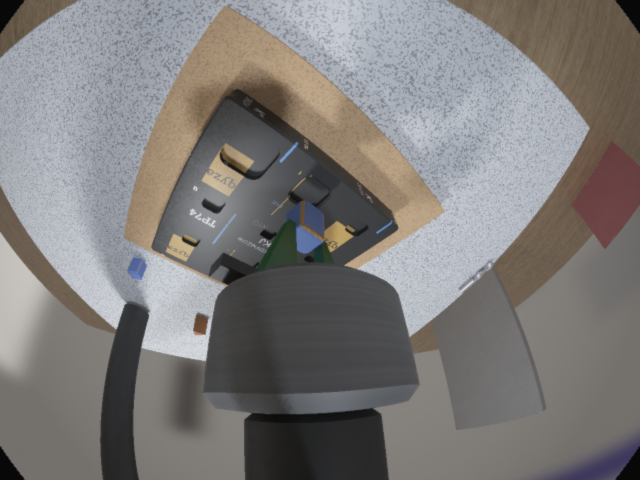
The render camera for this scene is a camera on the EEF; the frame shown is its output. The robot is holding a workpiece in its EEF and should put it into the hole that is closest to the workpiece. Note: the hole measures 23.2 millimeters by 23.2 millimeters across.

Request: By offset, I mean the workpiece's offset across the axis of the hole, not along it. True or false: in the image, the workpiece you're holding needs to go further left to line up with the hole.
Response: False
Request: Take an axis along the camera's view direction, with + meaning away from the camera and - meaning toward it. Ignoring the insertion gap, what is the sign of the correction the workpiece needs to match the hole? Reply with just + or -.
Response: -
